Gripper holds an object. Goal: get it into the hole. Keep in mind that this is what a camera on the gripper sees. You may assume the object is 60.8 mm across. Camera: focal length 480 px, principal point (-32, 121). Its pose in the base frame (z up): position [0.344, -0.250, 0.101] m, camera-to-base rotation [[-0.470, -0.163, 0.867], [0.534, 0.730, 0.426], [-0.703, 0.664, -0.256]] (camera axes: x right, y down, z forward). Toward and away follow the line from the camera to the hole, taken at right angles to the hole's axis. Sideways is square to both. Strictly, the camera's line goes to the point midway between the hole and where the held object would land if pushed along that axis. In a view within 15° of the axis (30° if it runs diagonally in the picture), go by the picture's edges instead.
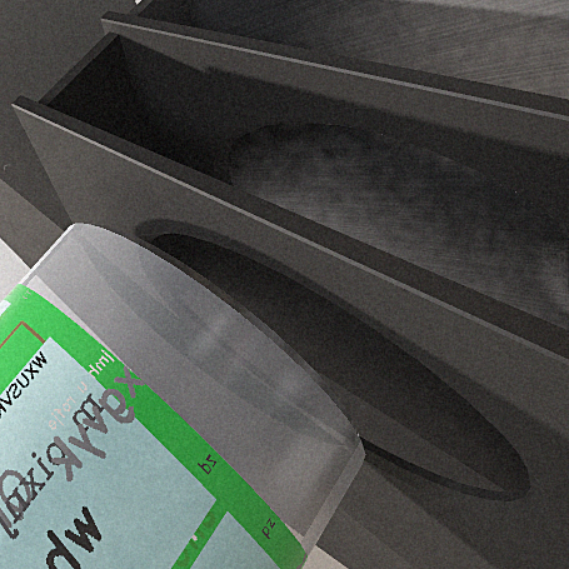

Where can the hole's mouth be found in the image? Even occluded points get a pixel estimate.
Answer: (286, 357)

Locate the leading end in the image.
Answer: (191, 324)

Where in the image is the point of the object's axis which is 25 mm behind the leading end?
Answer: (114, 425)

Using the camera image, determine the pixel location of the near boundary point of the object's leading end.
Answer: (206, 278)

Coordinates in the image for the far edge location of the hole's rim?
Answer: (255, 383)

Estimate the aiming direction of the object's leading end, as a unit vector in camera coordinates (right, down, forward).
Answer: [0.70, -0.66, 0.26]

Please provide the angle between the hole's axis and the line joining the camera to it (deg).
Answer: 72

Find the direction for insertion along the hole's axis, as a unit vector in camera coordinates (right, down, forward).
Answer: [0.70, -0.66, 0.26]

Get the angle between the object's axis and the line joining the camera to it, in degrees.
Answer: 75

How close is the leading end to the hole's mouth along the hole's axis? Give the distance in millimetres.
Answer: 8.5 mm

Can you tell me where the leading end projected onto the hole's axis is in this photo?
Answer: (263, 391)

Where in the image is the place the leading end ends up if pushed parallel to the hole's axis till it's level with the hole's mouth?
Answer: (214, 293)

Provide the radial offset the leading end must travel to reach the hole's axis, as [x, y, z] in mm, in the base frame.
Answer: [-11.1, 13.2, 0.0]

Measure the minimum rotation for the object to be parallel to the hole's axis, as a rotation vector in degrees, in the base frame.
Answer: [0, 0, 0]

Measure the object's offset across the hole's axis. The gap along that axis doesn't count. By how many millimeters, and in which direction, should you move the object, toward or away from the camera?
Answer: 6.9 mm away from the camera

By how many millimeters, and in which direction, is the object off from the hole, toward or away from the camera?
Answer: 6.9 mm toward the camera

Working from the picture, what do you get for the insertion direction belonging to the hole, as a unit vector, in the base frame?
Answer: [0.00, 0.00, -1.00]

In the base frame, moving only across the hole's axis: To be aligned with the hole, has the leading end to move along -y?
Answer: no

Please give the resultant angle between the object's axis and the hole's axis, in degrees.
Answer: 0

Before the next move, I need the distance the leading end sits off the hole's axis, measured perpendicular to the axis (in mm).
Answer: 17.2
